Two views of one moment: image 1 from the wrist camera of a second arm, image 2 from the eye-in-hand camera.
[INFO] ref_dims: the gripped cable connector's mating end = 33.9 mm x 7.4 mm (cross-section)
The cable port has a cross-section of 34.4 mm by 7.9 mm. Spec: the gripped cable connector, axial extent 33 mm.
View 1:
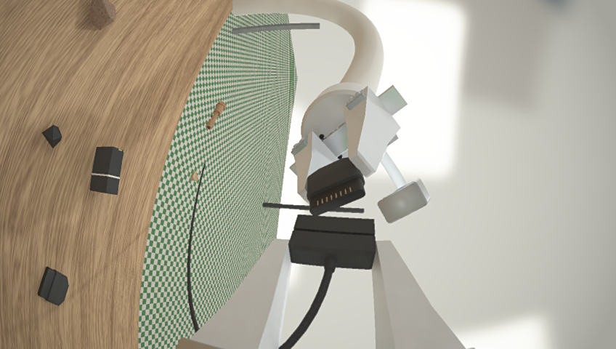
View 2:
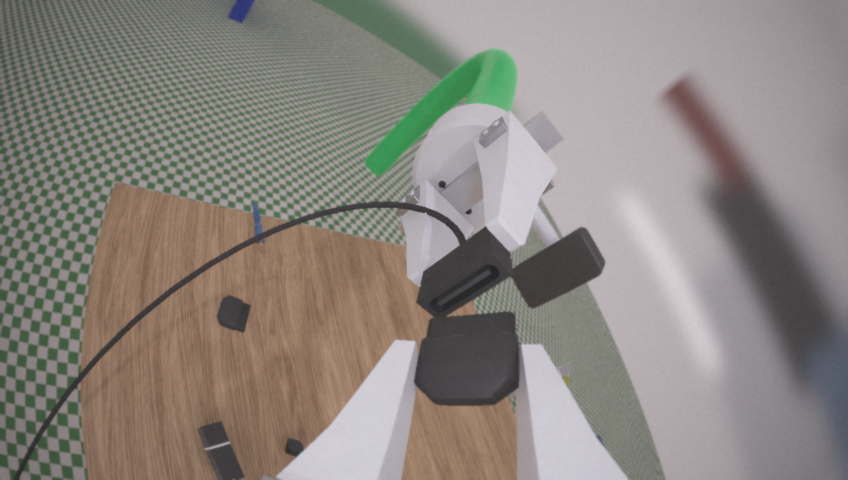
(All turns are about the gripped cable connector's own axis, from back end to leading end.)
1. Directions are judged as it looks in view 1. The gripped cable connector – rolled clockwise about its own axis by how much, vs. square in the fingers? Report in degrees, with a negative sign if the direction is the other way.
14.8
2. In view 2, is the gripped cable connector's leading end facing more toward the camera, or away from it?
away
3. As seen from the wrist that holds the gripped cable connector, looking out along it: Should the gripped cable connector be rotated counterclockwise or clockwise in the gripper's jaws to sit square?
clockwise
